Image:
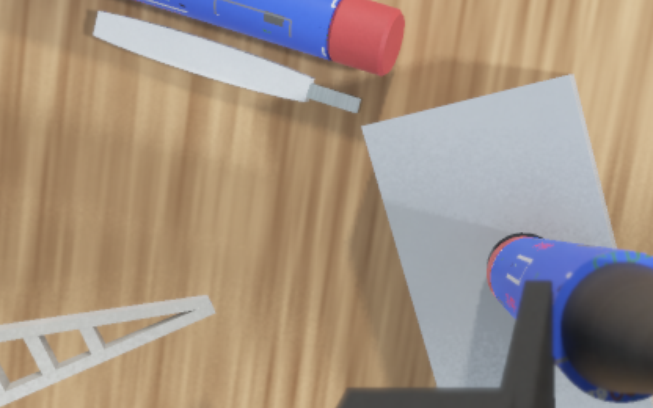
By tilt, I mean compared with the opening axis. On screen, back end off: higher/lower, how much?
Higher, 10.3°
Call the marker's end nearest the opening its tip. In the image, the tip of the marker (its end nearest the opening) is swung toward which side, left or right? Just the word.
left
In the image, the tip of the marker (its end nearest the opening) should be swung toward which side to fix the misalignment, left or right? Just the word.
right
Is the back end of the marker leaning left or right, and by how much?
Right, 12.1°
